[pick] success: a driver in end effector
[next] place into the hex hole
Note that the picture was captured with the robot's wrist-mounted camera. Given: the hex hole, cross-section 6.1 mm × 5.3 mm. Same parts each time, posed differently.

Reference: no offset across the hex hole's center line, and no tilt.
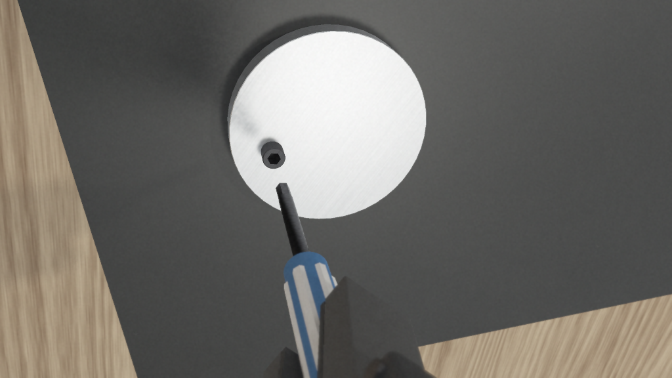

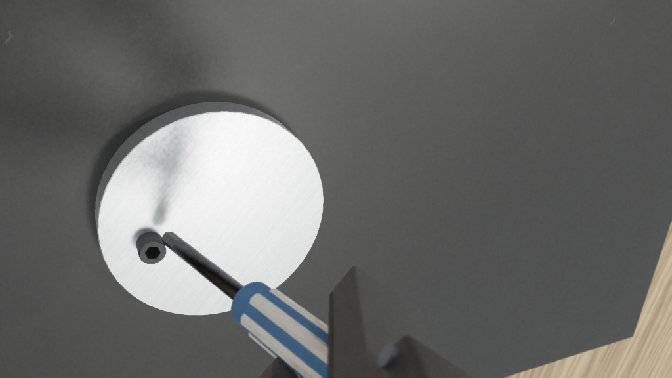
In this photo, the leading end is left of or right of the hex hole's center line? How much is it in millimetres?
Right, 7 mm
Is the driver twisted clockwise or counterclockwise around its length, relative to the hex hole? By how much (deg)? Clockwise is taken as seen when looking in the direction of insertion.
Clockwise, 1.0°
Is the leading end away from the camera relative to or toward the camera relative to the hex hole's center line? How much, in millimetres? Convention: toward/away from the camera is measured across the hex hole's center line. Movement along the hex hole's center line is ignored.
Toward, 5 mm
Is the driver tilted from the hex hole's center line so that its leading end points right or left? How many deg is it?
Left, 16.9°
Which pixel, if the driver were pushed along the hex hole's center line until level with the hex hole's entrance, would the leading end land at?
(166, 235)
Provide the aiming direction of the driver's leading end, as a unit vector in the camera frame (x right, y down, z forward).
[-0.65, -0.30, 0.70]

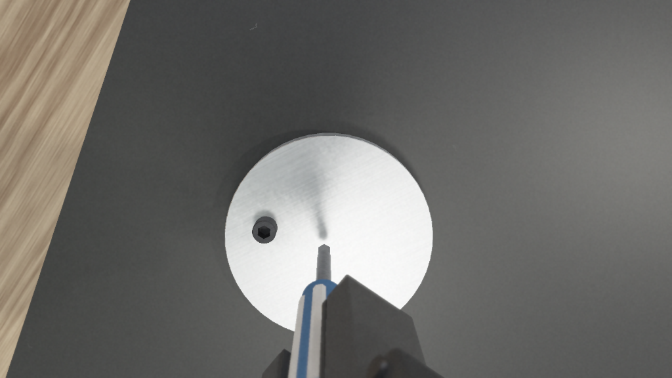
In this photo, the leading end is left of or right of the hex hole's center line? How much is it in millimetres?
Right, 27 mm
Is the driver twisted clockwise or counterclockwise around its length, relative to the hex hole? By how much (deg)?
Counterclockwise, 4.8°
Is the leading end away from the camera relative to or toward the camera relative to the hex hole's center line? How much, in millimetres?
Away, 2 mm
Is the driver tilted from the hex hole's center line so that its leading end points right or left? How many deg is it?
0.0°
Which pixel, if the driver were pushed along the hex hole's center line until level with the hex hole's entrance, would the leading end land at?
(324, 248)
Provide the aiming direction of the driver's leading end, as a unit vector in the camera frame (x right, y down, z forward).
[-0.01, -0.19, 0.98]

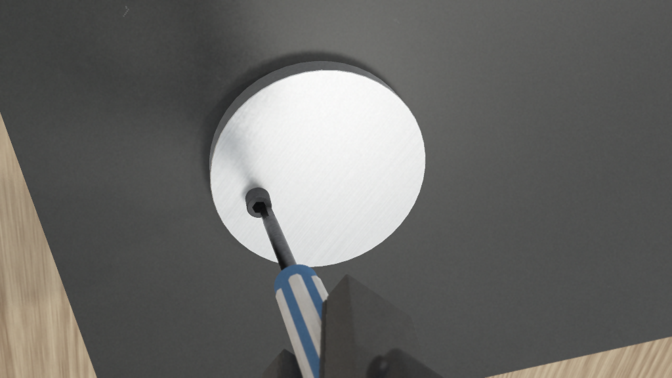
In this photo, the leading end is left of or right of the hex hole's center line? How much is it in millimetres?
Right, 2 mm
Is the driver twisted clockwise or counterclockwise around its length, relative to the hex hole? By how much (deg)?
Clockwise, 15.9°
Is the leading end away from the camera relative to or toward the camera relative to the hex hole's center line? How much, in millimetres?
Away, 2 mm
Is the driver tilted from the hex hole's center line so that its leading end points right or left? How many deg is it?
Left, 4.4°
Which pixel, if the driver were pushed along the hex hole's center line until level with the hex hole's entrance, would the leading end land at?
(265, 210)
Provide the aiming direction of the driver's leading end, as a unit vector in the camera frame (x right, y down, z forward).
[-0.27, -0.37, 0.89]

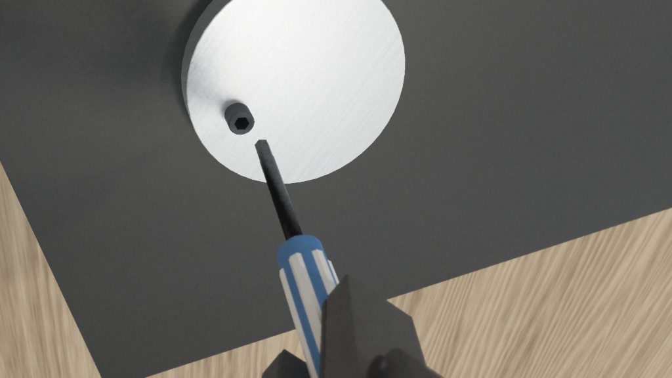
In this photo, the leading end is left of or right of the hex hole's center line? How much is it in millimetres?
Right, 3 mm
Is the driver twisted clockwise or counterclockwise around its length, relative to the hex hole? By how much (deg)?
Clockwise, 1.1°
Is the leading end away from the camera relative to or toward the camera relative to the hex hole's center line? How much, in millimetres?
Away, 5 mm
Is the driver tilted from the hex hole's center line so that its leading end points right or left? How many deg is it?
Right, 5.0°
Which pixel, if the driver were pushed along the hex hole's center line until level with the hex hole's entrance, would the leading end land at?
(254, 130)
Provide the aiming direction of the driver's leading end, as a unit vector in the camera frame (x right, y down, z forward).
[-0.30, -0.64, 0.71]
